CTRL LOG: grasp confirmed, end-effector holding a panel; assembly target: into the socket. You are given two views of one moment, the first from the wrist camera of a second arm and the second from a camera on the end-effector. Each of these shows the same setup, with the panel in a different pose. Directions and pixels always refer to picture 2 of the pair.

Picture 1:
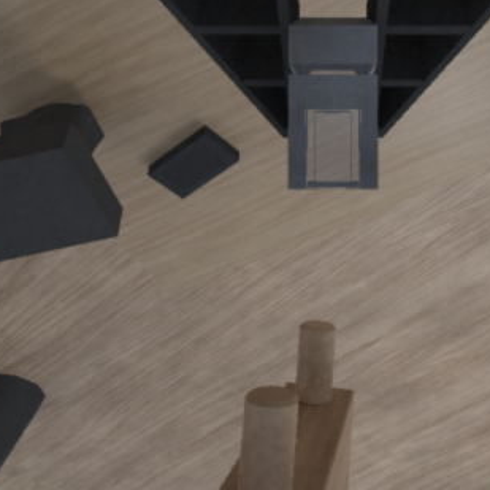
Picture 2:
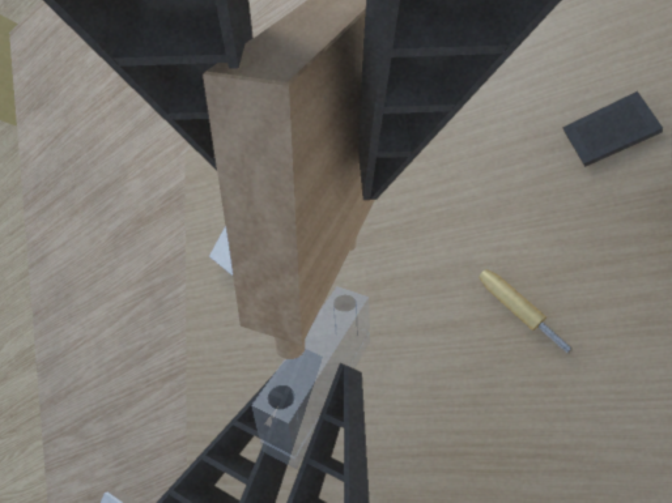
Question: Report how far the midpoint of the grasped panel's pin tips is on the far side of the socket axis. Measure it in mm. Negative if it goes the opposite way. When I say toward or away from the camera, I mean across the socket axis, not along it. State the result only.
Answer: -5.6
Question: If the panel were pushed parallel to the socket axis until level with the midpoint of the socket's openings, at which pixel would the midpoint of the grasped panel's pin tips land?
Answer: (327, 359)

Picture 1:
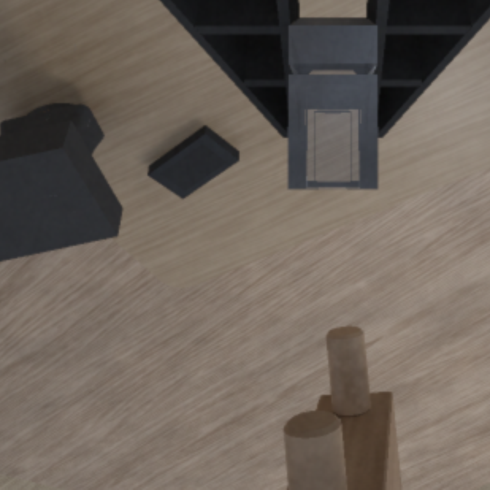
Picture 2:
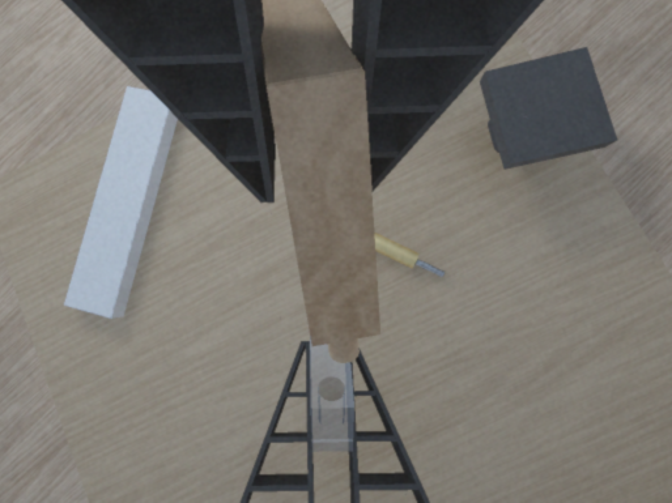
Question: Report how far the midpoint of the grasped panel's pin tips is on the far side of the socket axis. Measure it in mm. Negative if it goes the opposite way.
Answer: -9.7
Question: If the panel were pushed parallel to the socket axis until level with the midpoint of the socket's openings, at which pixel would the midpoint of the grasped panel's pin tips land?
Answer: (330, 357)
